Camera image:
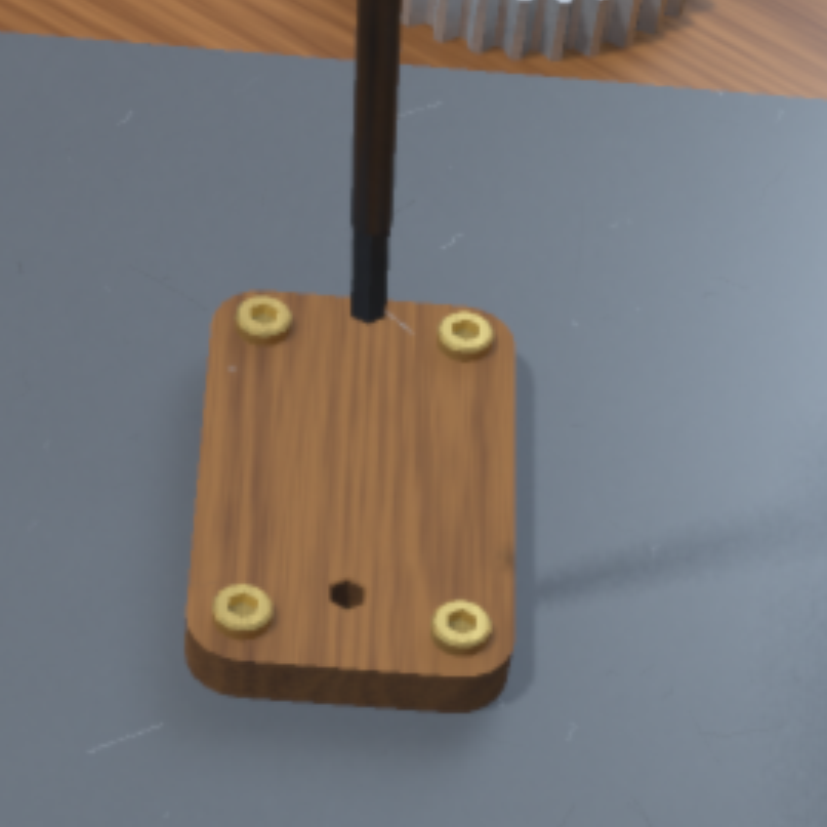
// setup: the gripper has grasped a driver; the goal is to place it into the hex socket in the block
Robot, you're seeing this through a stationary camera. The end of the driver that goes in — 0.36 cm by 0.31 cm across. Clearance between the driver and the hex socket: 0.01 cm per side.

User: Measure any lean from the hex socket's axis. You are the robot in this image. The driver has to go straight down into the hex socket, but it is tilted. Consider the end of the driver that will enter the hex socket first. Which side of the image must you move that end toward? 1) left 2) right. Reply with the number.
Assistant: 1
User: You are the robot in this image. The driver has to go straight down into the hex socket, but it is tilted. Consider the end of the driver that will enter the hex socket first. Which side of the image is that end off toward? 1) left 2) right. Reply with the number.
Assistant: 2
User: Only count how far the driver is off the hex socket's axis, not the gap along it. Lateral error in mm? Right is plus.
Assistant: -1.0 mm
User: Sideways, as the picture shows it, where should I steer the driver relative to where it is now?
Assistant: Further right
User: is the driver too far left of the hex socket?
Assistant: yes
